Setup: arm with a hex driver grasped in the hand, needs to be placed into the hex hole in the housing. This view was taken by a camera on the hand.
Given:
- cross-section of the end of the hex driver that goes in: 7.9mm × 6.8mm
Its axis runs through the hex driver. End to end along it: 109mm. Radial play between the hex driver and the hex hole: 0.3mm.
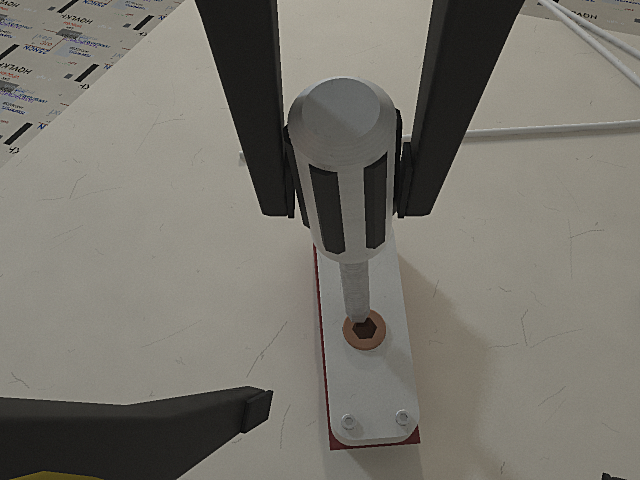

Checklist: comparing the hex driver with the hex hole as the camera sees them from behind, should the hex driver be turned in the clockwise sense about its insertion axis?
No

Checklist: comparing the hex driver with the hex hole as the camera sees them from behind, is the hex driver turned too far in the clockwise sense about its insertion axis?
Yes

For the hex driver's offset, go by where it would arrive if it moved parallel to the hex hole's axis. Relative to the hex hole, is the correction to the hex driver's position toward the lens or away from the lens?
Toward the lens

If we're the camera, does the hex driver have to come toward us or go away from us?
toward us

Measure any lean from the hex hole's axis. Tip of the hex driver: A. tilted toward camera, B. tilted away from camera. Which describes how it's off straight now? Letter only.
B

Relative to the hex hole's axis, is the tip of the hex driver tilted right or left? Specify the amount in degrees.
Right, 4°

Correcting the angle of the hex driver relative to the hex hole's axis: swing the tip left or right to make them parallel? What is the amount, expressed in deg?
Left, 4°
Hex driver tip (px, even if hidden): [357, 312]
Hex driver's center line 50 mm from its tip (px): [352, 249]
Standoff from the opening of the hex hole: 5 mm
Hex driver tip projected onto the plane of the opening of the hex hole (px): [357, 318]
